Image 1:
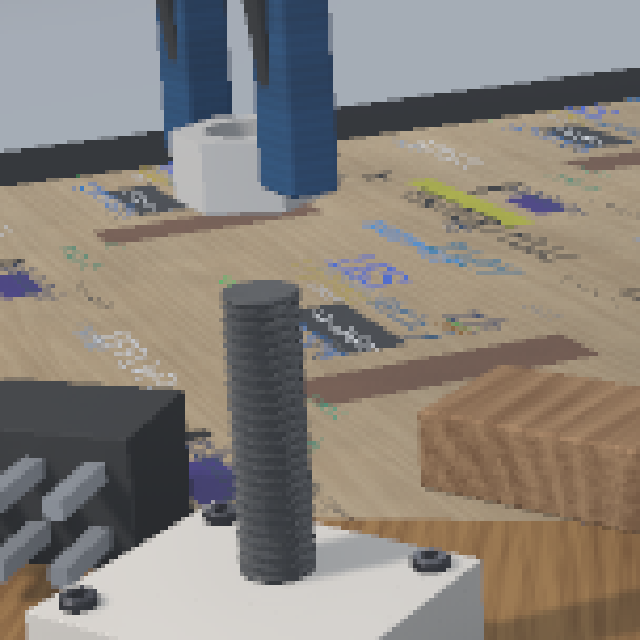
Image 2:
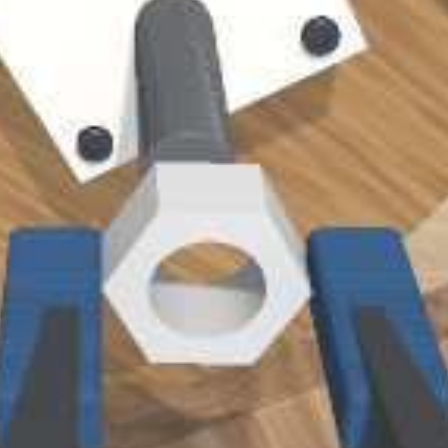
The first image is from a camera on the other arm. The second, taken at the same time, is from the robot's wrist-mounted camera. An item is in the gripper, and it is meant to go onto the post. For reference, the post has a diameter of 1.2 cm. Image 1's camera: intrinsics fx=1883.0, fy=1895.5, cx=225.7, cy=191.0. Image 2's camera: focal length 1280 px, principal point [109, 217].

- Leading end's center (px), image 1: [251, 198]
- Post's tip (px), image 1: [260, 290]
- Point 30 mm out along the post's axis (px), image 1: [246, 83]
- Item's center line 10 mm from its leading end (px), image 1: [247, 129]
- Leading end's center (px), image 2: [201, 237]
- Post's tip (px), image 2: [188, 175]
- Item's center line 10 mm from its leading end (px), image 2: [207, 290]
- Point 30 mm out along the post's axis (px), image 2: [204, 329]
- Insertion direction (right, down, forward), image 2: [0.00, -0.54, 0.84]
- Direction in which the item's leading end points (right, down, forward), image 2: [0.00, -0.54, 0.84]
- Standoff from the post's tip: 13.3 mm
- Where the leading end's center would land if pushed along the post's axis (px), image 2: [194, 175]
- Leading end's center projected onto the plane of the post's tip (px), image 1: [257, 288]

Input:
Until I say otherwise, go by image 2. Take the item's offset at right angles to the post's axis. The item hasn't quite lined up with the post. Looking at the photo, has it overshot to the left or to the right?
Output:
It has overshot to the right.

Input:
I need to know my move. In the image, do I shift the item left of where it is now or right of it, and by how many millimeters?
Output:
Left of it, 0.7 mm

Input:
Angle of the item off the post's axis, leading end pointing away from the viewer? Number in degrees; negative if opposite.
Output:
0

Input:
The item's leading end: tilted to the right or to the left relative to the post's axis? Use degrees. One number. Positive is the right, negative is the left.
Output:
0

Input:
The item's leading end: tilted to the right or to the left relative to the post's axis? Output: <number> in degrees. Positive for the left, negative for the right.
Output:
0

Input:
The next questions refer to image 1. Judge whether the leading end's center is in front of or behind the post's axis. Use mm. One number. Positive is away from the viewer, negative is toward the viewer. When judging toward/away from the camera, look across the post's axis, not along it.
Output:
+0.7

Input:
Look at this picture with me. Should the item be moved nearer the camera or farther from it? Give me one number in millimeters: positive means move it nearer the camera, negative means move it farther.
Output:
+0.7 mm
